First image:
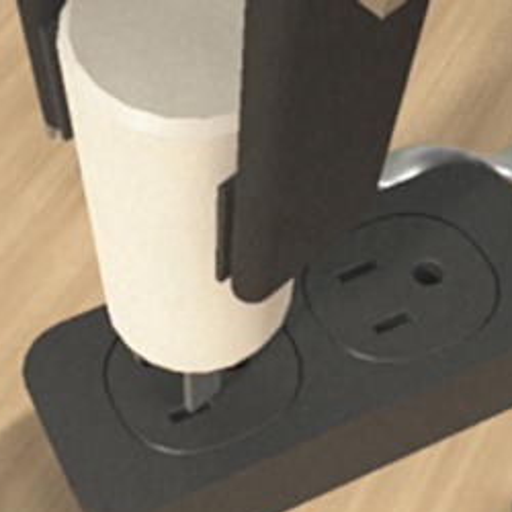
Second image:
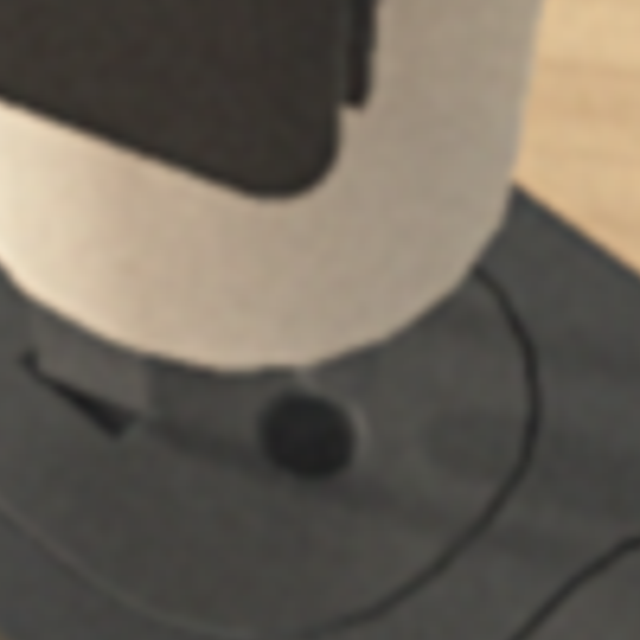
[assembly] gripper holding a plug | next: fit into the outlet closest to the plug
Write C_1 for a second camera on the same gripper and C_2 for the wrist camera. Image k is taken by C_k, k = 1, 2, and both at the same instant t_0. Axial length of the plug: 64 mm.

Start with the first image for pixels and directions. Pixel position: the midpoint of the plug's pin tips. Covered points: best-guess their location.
(199, 355)
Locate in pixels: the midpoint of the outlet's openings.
(202, 369)
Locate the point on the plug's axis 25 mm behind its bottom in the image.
(198, 265)
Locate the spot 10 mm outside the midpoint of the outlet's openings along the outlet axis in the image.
(197, 334)
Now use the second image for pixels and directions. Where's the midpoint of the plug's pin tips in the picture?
(235, 324)
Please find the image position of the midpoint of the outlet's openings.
(231, 370)
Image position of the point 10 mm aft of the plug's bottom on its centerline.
(234, 222)
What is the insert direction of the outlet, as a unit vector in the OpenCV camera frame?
[-0.06, 0.42, 0.91]
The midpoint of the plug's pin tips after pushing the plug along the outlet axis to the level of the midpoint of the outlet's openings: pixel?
(231, 367)
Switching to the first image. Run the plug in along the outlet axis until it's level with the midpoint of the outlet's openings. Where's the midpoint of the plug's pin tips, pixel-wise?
(201, 369)
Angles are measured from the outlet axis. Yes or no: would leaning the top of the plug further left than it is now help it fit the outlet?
yes
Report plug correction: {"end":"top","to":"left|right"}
{"end":"top","to":"left"}
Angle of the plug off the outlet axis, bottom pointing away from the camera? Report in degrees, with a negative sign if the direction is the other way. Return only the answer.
+6
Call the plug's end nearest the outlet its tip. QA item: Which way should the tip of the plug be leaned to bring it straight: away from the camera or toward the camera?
The tip should be leaned 6° toward the camera.
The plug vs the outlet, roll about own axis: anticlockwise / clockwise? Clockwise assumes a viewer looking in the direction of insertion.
Anticlockwise
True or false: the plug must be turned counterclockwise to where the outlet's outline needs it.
False
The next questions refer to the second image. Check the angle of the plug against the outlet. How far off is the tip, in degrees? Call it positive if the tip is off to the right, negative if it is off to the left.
+3°
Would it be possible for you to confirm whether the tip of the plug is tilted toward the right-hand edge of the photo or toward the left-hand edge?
It is tilted toward the right-hand edge.
